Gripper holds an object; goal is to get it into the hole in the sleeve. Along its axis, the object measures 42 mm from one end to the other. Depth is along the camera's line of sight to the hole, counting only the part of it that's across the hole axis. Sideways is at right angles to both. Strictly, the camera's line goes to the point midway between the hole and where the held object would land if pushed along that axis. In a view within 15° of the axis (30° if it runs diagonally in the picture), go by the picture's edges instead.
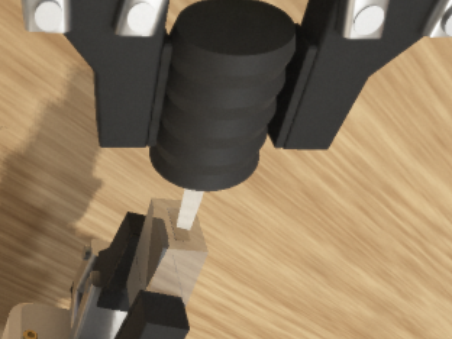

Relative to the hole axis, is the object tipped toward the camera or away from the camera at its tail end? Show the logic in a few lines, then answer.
Tip at (188, 214)
30 mm back along its center line: (219, 88)
If it were straight, that would be at (233, 89)
The difference has a component of 2.3 px toward the camera
At about 2.19 px/mm, that's 2.3 / 2.19 = 1.1 mm
Its tail end leans asin(1.1 / 30) = 2° that way, so its tip points away from the camera
=> toward

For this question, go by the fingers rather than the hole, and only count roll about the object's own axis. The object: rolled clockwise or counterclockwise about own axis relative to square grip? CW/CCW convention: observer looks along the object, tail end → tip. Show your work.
Across its tip, its midline runs from (182, 212) to (195, 216)
Square in the fingers, that would run from (182, 214) to (195, 214)
So it's rolled about 23° clockwise
=> clockwise

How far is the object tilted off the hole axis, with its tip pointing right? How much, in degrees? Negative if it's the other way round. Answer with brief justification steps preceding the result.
Tip at (188, 214)
30 mm back along its center line: (219, 88)
If it were straight, that would be at (233, 89)
The difference has a component of 13.5 px left
At about 5.26 px/mm, that's 13.5 / 5.26 = 2.6 mm
Its tail end leans asin(2.6 / 30) = 5° that way, so its tip points right
=> 5

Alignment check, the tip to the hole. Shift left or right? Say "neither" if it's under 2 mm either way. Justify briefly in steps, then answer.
Tip at (188, 214), hole at (178, 223)
Gap along the axis ≈ 2.9 mm
Pushed straight in, it lands at (185, 224)
Its miss has a component of 6.3 px right
Scale that way ≈ 4.34 px/mm
Offset = 6.3 / 4.34 = 1.5 mm
=> neither

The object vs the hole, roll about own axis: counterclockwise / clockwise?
clockwise

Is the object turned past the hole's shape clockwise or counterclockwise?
clockwise

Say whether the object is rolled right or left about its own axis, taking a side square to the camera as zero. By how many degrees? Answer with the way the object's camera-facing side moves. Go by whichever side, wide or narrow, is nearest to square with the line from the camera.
left, 5 degrees

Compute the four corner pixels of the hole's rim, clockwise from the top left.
(167, 207), (181, 208), (190, 240), (175, 239)

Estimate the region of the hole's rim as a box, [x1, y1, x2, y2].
[167, 207, 190, 240]

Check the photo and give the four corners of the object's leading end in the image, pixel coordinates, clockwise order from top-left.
(187, 199), (200, 202), (189, 230), (176, 226)

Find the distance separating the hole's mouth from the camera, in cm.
14.3 cm
